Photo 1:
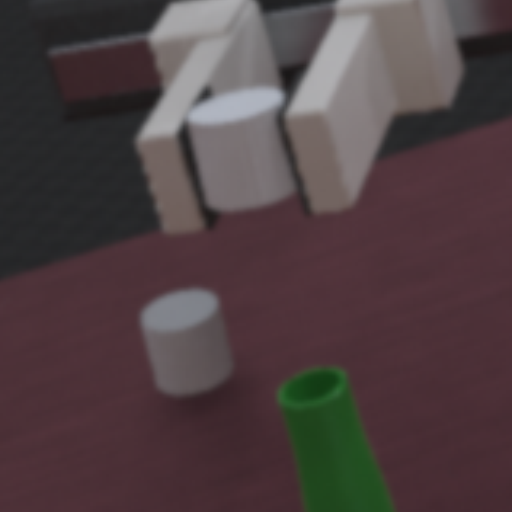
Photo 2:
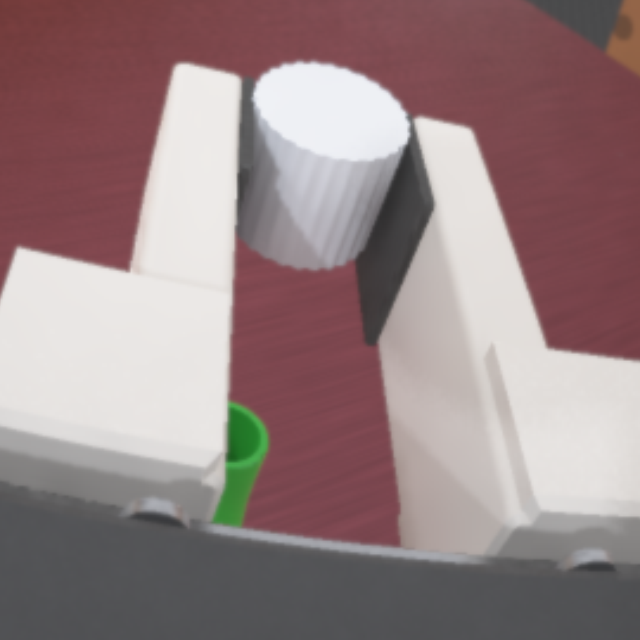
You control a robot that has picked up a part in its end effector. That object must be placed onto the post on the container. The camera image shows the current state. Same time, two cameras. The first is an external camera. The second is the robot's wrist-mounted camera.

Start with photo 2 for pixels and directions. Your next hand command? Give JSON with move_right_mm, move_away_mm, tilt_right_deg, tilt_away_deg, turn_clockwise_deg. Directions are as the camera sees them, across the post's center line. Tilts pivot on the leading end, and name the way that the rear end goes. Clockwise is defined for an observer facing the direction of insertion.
{"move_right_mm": 0.2, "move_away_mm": 0.0, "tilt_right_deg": 0, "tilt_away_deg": 6, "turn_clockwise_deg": 0}
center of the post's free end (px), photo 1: (312, 386)
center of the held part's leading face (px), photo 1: (255, 191)
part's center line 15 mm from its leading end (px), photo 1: (239, 123)
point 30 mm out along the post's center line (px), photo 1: (275, 262)
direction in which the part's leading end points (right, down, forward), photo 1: [0.21, 0.96, 0.17]
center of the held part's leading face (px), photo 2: (297, 216)
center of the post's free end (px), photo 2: (224, 432)
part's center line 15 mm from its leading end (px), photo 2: (325, 132)
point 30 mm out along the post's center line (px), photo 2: (268, 304)
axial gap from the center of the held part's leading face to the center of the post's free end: 47 mm
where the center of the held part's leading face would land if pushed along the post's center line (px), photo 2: (223, 432)
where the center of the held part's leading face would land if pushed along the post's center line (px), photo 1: (313, 386)
